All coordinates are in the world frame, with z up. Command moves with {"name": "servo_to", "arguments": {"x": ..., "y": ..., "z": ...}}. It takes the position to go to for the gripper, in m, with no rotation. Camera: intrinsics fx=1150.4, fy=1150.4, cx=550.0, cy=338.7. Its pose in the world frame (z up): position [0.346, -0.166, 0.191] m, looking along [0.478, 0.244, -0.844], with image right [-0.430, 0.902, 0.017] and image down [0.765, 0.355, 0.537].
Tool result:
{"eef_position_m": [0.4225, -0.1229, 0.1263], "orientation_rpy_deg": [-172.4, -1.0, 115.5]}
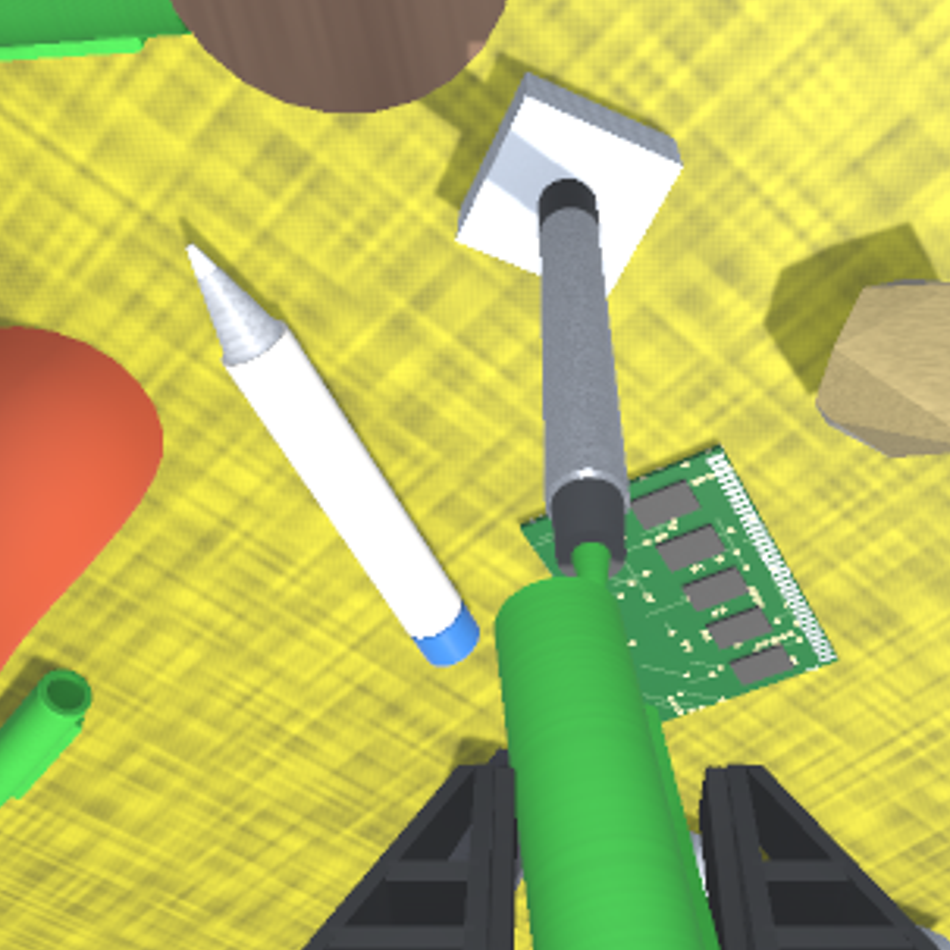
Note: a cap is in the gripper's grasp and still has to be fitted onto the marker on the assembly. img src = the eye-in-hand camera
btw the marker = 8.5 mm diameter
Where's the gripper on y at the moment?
-0.1229 m
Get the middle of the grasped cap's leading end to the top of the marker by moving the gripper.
{"name": "servo_to", "arguments": {"x": 0.4214, "y": -0.1192, "z": 0.1220}}
